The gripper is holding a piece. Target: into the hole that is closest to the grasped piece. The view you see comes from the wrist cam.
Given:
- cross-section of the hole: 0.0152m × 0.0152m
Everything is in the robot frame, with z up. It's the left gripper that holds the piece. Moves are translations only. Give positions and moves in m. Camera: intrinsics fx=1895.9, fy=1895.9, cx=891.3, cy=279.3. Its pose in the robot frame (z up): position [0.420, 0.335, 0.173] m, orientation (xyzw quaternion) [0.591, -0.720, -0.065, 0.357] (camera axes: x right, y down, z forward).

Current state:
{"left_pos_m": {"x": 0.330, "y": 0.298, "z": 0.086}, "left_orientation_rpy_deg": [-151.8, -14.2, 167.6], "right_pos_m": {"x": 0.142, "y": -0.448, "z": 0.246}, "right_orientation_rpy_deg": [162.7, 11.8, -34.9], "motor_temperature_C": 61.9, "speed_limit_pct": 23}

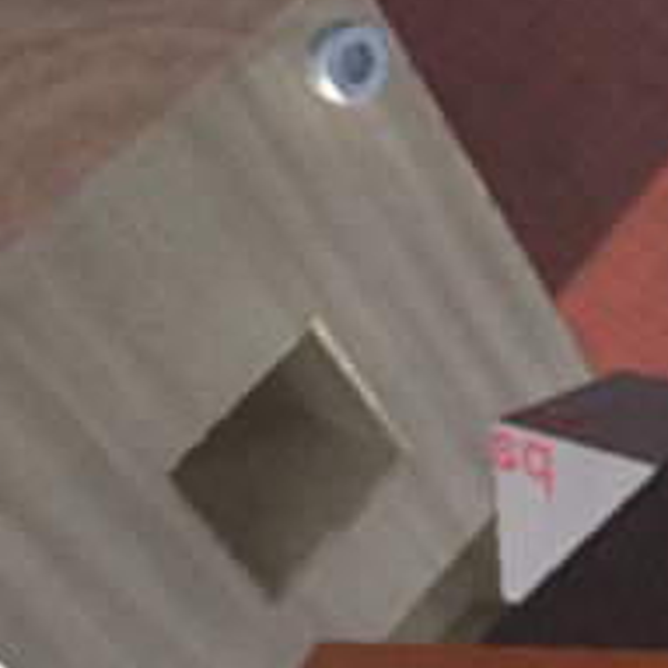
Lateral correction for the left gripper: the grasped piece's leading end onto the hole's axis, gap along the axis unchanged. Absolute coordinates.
{"x": 0.329, "y": 0.305, "z": 0.090}
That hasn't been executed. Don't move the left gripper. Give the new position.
{"x": 0.330, "y": 0.298, "z": 0.086}
